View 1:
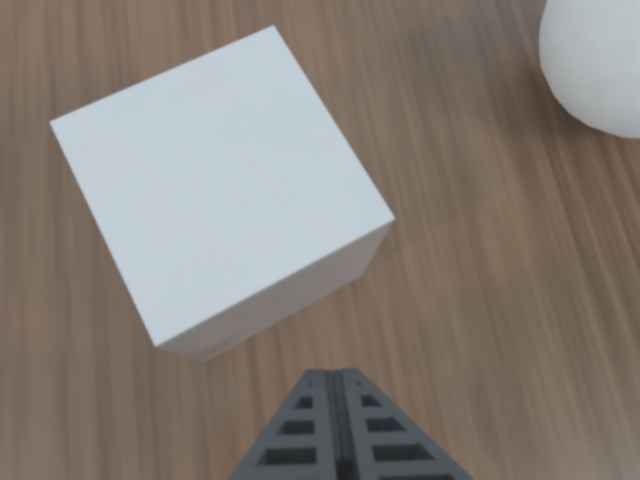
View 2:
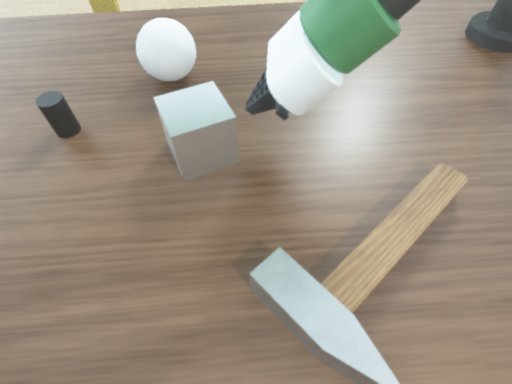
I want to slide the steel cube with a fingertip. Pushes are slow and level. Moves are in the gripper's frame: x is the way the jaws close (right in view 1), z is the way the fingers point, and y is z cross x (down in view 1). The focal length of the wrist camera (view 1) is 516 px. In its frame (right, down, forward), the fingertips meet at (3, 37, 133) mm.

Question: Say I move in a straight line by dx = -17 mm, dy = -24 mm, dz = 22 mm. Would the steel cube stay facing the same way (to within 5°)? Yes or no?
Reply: Yes
